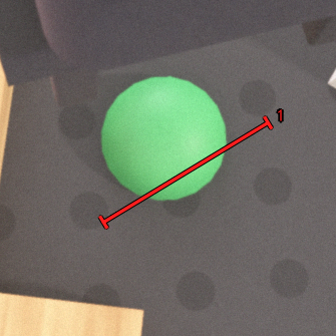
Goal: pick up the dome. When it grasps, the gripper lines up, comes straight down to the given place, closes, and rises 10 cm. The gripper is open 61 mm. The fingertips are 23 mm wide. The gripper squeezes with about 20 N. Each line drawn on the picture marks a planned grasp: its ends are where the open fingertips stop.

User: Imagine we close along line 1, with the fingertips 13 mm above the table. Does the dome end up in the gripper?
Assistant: No
